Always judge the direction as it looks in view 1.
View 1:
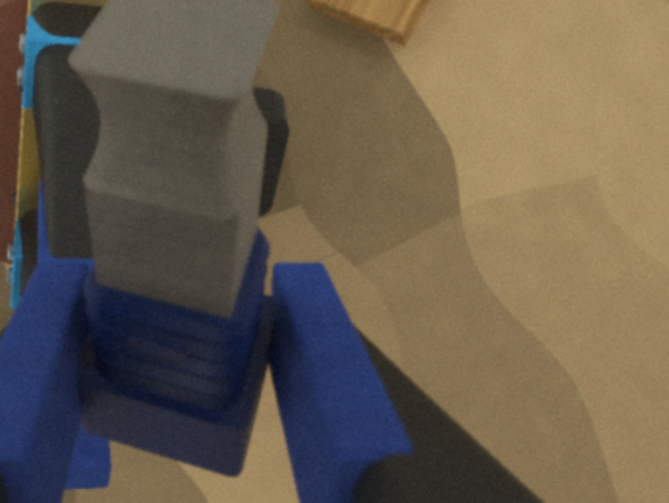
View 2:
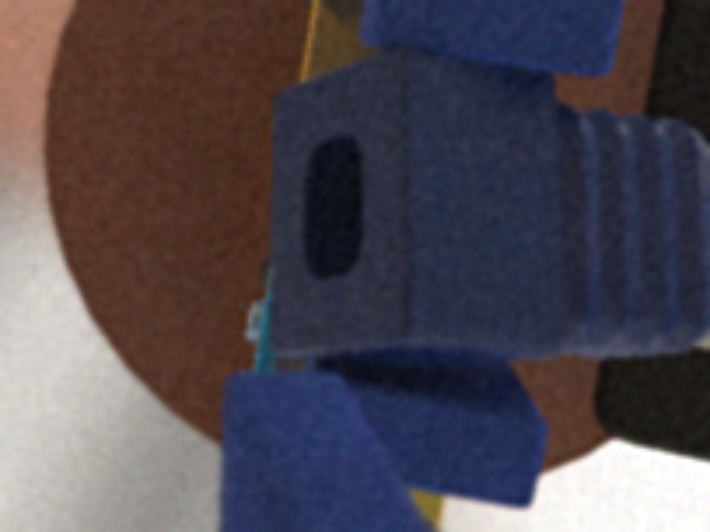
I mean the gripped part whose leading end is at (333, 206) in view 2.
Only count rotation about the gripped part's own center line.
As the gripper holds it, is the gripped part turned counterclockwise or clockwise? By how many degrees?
17.1° clockwise
